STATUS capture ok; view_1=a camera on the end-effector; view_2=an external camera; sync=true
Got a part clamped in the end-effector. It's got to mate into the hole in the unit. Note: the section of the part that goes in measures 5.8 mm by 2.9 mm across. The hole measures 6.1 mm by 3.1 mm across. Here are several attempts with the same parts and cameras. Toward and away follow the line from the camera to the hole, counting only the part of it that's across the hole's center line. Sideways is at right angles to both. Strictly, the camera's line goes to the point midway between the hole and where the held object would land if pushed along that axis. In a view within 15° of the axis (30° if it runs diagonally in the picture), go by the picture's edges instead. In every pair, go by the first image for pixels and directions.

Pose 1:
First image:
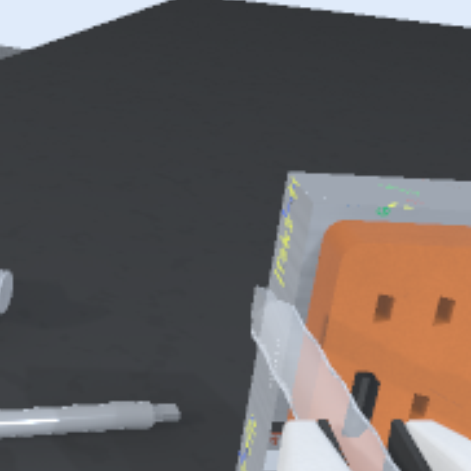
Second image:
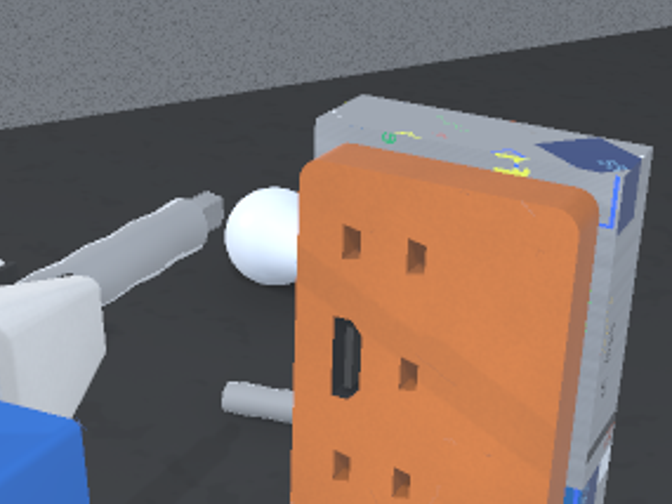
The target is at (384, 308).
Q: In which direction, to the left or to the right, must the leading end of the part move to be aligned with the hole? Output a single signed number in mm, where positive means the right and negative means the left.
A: 17.4

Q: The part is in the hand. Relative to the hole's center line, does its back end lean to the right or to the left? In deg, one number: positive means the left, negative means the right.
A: -2

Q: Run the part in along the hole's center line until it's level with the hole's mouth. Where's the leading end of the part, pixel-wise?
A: (257, 293)

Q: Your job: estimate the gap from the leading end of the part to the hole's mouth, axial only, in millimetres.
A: 2.6 mm

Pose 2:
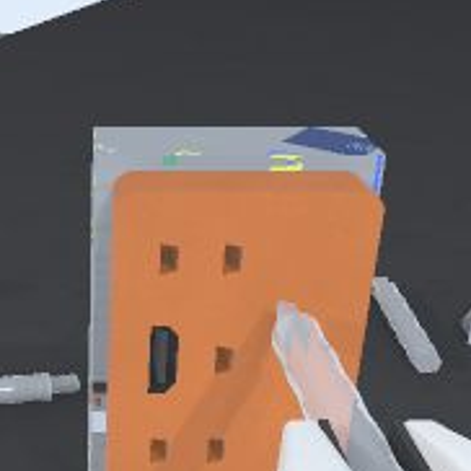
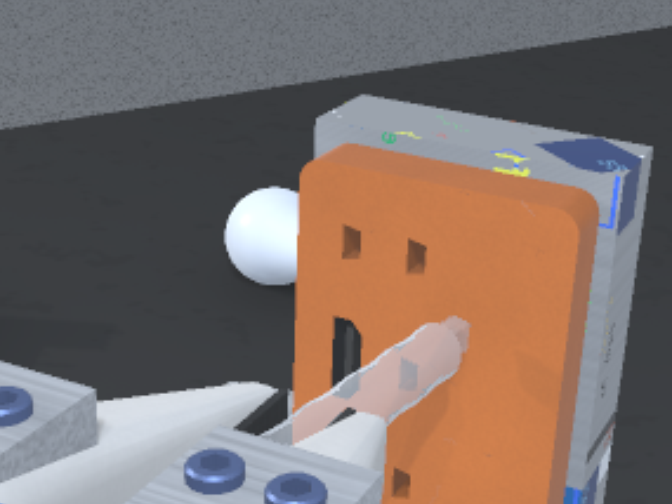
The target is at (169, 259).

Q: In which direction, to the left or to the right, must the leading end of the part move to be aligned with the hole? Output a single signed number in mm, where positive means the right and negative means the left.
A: -15.5

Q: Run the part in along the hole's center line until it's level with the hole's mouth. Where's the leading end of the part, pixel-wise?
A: (280, 306)

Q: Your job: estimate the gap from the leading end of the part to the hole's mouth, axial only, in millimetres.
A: 3.1 mm
